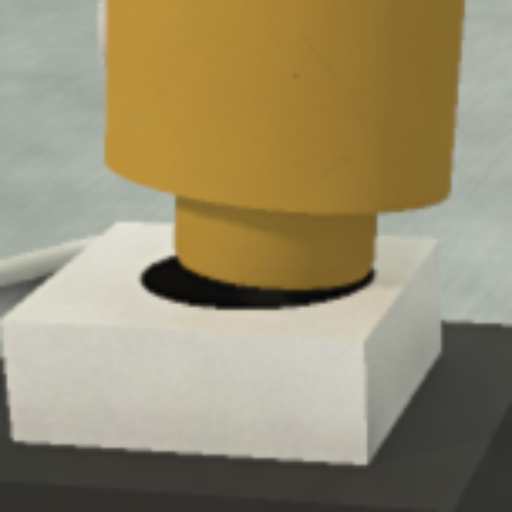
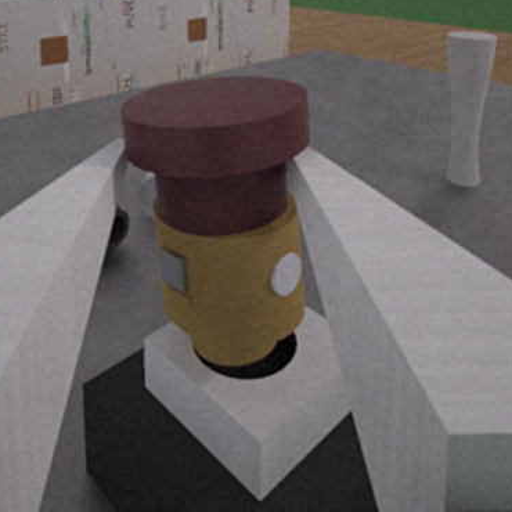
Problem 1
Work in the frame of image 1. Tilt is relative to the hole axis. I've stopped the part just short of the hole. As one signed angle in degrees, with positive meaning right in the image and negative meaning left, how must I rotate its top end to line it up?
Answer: -5°
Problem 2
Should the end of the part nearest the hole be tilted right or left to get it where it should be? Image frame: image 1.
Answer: right
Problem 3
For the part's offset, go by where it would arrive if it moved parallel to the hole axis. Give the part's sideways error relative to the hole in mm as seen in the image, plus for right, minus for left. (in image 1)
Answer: +2.5 mm
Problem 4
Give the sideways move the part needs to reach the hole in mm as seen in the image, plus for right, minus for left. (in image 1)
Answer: -2.5 mm
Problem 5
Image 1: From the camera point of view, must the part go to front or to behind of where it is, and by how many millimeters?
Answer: To front, 1.6 mm
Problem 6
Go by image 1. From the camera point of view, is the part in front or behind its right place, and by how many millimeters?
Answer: Behind, 1.6 mm
